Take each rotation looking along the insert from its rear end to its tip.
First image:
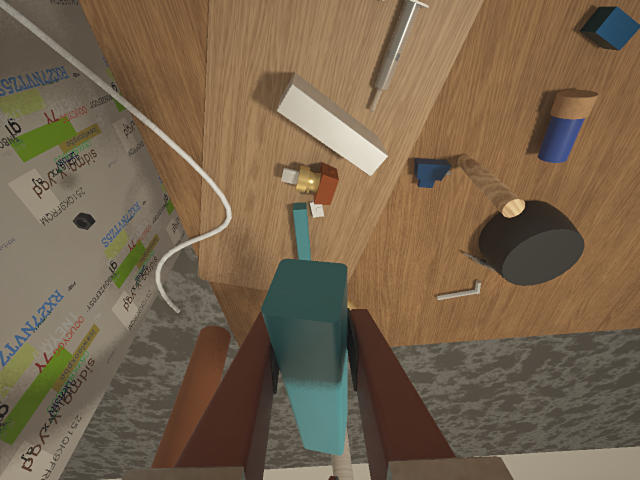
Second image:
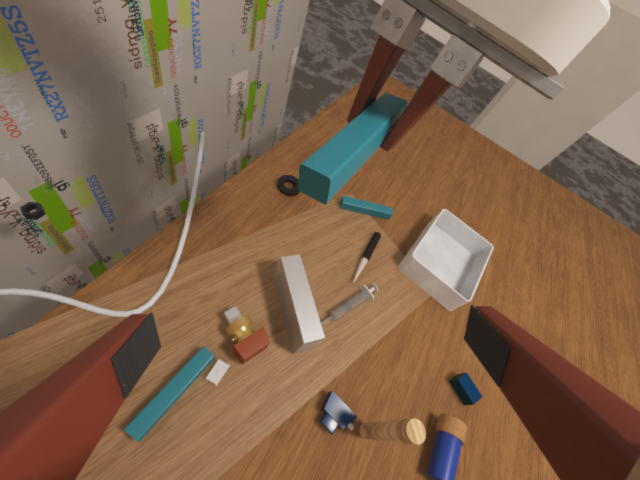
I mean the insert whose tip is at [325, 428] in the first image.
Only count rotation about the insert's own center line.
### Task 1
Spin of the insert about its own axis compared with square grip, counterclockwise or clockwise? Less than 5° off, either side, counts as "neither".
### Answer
clockwise
